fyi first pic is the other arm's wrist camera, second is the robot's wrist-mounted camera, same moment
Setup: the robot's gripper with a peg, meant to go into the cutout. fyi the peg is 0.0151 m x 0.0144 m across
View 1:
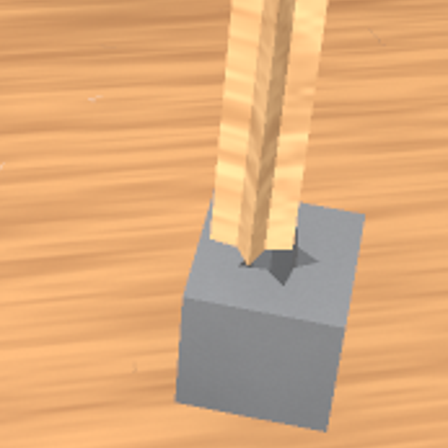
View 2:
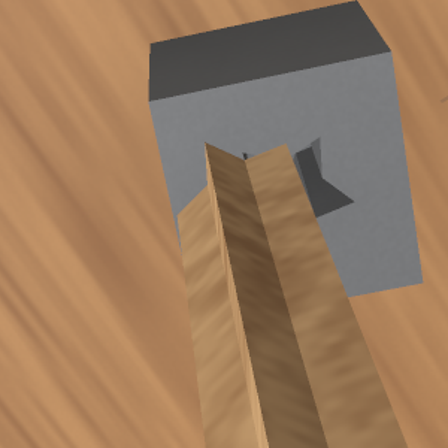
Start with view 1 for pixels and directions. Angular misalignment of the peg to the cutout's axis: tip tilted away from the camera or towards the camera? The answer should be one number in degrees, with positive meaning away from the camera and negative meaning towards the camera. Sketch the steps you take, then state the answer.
Tip at [252, 234]
50 mm back along its center line: [277, 17]
If it were straight, that would be at [276, 23]
The difference has a component of 5.6 px away from the camera
At about 3.8 px/mm, that's 5.6 / 3.8 = 1.5 mm
Its rear end leans asin(1.5 / 50) = 2° that way, so its tip points towards the camera
Final answer: -2
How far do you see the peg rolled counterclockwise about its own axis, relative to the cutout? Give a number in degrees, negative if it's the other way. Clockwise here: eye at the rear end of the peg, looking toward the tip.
-13
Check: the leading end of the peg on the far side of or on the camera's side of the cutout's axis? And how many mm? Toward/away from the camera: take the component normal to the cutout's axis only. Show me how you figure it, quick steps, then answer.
View 1: tip at [252, 234], cutout at [277, 254]
View 2: tip at [242, 196], cutout at [290, 195]
Let g be the gap along the axis, d the offset away from view 1's camera, and s the offset to the right in view 1
s ≈ -5.0 mm
In view 1 it looks 2.9 mm out along the axis: 0.68 g + 0.73 d + 0.01 s = 2.9
In view 2 it looks -5.3 mm across the axis (right is positive): 1.0 d + 0.01 s = -5.3
Solving: g = 10.0 mm, d = -5.2 mm
Final answer: camera's side, 5.2 mm
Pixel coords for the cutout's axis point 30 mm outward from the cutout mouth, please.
[292, 139]
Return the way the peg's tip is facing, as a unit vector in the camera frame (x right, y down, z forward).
[-0.09, 0.79, 0.60]
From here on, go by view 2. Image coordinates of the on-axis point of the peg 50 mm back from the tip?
[293, 387]
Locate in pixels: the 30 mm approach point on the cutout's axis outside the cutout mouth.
[314, 288]
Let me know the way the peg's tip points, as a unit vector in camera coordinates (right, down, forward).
[-0.03, -0.43, 0.90]
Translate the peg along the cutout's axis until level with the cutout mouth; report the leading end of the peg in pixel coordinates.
[238, 169]
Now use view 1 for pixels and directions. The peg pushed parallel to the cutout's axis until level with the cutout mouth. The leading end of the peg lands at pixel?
[248, 271]
